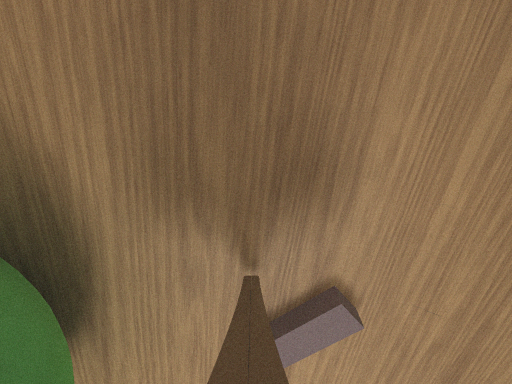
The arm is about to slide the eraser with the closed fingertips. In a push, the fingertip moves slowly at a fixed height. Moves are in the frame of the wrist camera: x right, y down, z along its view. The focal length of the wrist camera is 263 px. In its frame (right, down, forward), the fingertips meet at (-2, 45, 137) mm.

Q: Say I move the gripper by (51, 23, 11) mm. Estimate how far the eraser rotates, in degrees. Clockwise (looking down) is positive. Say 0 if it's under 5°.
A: 30

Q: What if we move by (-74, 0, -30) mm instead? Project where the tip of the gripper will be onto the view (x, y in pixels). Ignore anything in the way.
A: (69, 302)

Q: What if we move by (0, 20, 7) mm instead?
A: (251, 309)
